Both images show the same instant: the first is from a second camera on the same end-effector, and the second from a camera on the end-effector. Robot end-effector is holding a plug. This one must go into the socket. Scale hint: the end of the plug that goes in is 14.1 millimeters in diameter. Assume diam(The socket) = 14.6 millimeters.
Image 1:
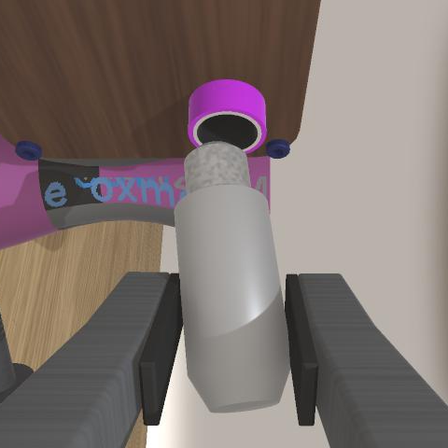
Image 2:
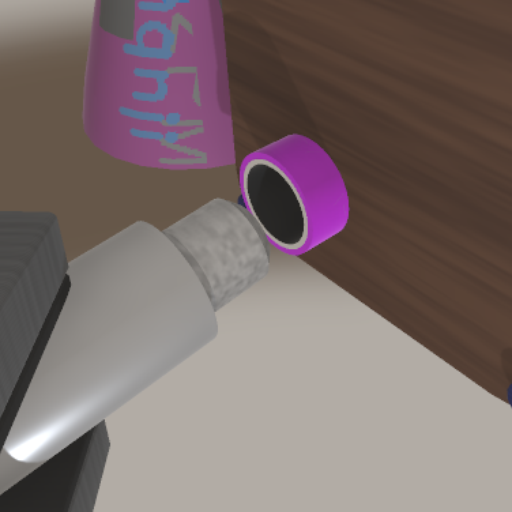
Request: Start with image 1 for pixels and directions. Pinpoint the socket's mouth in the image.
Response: (227, 134)
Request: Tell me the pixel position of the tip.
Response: (214, 154)
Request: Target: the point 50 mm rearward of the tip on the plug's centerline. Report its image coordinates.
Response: (241, 377)
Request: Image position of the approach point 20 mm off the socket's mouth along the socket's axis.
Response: (227, 207)
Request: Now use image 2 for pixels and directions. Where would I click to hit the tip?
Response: (249, 231)
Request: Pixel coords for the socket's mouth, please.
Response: (274, 204)
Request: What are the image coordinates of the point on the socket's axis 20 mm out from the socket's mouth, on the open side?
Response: (173, 259)
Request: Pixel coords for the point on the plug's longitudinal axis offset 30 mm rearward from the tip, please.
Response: (75, 346)
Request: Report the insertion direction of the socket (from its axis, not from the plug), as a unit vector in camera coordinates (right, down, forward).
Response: [0.73, -0.40, 0.55]
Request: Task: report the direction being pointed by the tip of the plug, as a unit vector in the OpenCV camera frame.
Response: [0.73, -0.49, 0.48]
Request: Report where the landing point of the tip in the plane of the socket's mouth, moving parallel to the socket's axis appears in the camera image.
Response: (296, 205)
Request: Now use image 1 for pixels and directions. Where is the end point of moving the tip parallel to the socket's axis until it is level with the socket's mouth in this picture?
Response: (215, 119)
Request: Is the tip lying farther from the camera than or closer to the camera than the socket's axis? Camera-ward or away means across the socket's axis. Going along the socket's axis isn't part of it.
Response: closer
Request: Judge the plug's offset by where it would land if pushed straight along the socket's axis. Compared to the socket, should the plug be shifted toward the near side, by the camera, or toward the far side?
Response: Toward the far side, 5.3 mm.
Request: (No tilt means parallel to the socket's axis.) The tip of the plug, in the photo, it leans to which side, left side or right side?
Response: left
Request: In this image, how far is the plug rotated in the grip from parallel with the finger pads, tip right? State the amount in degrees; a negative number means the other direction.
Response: -7.4
